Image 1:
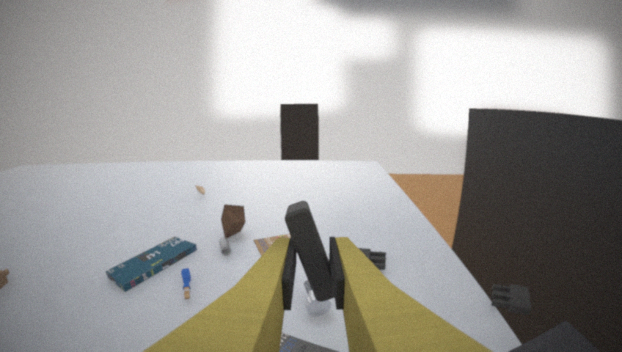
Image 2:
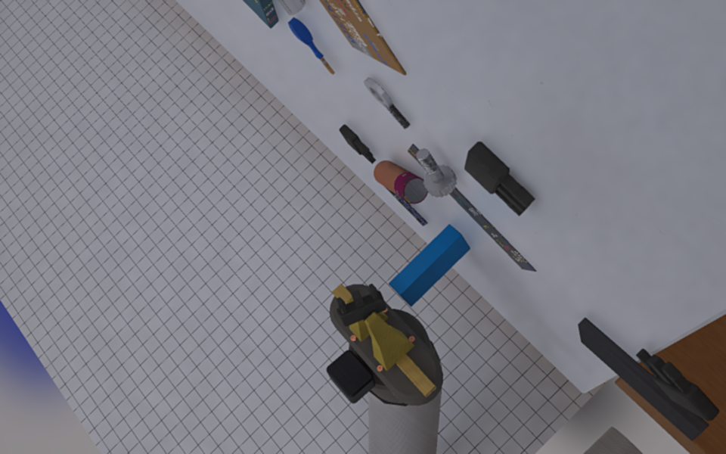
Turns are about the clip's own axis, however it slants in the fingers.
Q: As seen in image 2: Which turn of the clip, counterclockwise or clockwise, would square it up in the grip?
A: Counterclockwise
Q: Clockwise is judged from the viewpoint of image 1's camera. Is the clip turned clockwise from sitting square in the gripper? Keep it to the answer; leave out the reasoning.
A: No
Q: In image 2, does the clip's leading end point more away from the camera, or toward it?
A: Toward
